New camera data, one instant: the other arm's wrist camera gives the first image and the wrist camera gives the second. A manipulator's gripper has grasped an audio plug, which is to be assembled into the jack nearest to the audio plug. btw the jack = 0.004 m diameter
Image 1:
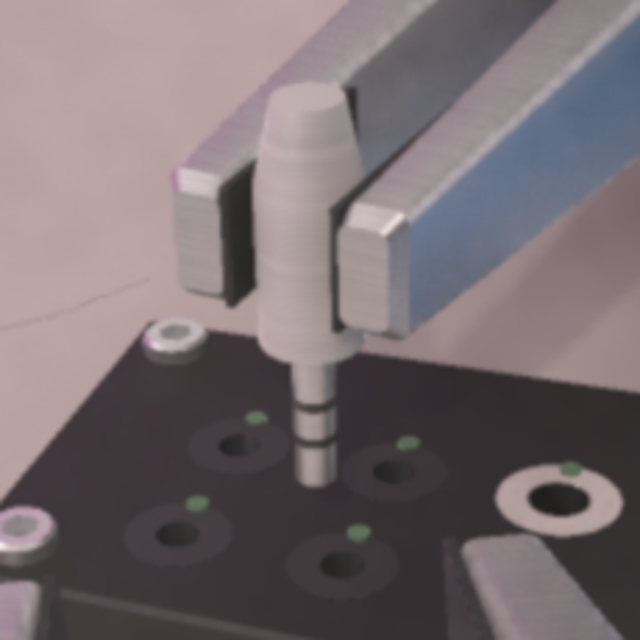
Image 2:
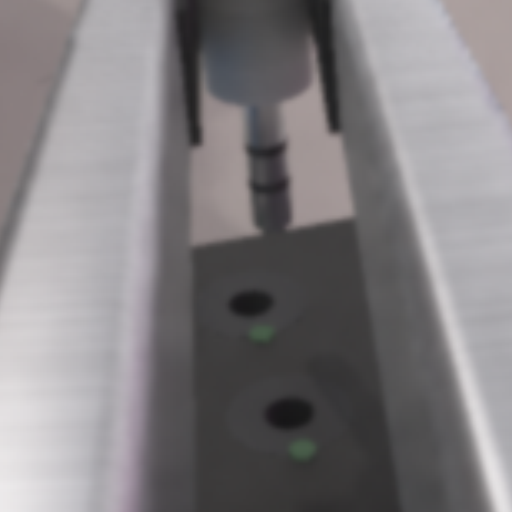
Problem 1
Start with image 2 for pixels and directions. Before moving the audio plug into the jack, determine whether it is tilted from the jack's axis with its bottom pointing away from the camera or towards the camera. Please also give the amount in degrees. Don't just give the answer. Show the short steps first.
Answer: If it were straight, the audio plug would be seen about 57° from end-on
It's seen about 57° from end-on
Its tail end leans 57 - 57 = 0°
=> 0 degrees
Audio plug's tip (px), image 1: (316, 479)
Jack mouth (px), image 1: (342, 565)
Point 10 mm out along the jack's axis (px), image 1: (340, 469)
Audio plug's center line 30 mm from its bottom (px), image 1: (308, 156)
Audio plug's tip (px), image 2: (273, 225)
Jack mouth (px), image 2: (251, 303)
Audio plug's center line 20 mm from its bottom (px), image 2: (253, 12)
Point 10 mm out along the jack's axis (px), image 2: (241, 208)
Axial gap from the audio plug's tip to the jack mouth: 8.1 mm
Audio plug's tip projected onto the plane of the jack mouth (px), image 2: (279, 302)
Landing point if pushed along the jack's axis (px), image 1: (318, 556)
